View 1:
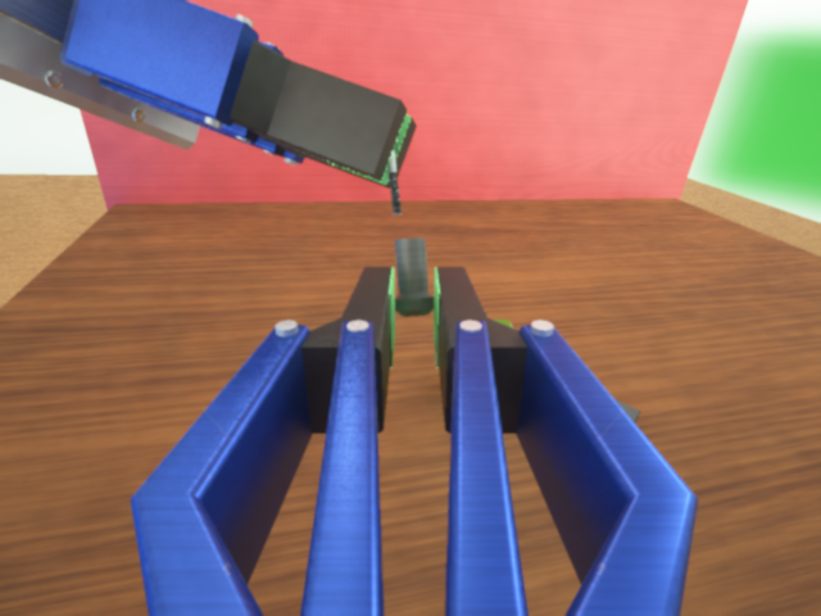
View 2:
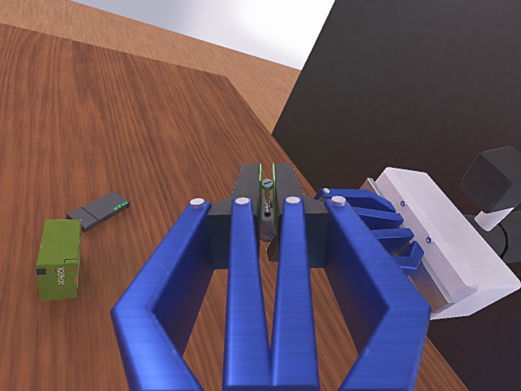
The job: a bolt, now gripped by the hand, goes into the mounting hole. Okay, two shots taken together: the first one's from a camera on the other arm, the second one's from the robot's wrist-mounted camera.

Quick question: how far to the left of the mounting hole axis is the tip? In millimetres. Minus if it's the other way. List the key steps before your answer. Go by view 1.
Tip at (397, 214), mounting hole at (409, 239)
Gap along the axis ≈ 8.2 mm
Pushed straight in, it lands at (399, 240)
Its miss has a component of 10.2 px left
Scale that way ≈ 3.15 px/mm
Offset = 10.2 / 3.15 = 3.2 mm
=> 3.2
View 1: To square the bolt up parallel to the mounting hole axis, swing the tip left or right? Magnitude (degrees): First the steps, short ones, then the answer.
Tip at (397, 214)
10 mm back along its center line: (393, 182)
If it were straight, that would be at (395, 182)
The difference has a component of 1.6 px left
At about 3.17 px/mm, that's 1.6 / 3.17 = 0.5 mm
Its back end leans asin(0.5 / 10) = 3° that way, so its tip points right
=> left, 3 deg
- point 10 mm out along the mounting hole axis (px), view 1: (407, 207)
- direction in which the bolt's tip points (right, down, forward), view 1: [0.12, 0.99, 0.06]
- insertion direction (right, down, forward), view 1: [0.07, 1.00, 0.05]
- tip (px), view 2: (267, 210)
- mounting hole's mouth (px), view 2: (267, 213)
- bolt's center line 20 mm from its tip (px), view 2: (267, 188)
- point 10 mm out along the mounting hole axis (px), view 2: (267, 203)
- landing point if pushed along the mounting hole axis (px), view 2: (267, 218)
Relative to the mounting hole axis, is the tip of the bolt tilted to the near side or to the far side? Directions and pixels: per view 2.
far side
